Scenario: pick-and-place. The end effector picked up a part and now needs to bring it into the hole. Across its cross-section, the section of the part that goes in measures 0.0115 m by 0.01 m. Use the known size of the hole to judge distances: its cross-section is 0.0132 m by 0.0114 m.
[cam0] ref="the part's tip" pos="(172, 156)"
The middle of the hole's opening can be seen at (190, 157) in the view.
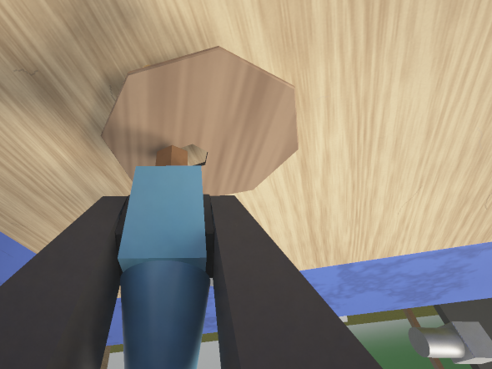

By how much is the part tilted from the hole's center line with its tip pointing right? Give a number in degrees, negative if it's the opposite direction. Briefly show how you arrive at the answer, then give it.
Tip at (172, 156)
50 mm back along its center line: (161, 355)
If it were straight, that would be at (161, 355)
The difference has a component of 0.0 px left
At about 5.42 px/mm, that's 0.0 / 5.42 = 0.0 mm
Its tail end leans asin(0.0 / 50) = 0° that way
So: 0
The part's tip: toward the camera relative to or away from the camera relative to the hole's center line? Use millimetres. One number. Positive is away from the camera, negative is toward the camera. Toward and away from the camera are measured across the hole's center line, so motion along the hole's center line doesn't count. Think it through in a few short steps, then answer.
Tip at (172, 156), hole at (190, 157)
Gap along the axis ≈ 2.8 mm
Pushed straight in, it lands at (173, 150)
Its miss has a component of 6.6 px toward the camera
Scale that way ≈ 2.02 px/mm
Offset = 6.6 / 2.02 = 3.3 mm
So: -3.3
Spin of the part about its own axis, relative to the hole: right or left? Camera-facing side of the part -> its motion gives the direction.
left
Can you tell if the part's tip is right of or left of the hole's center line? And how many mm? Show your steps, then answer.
Tip at (172, 156), hole at (190, 157)
Gap along the axis ≈ 2.8 mm
Pushed straight in, it lands at (173, 150)
Its miss has a component of 17.5 px left
Scale that way ≈ 2.88 px/mm
Offset = 17.5 / 2.88 = 6.1 mm
So: left, 6.1 mm
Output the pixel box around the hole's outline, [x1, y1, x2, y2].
[173, 144, 207, 169]
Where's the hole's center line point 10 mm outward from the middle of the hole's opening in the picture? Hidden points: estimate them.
(190, 180)
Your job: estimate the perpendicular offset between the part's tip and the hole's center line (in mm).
6.9 mm
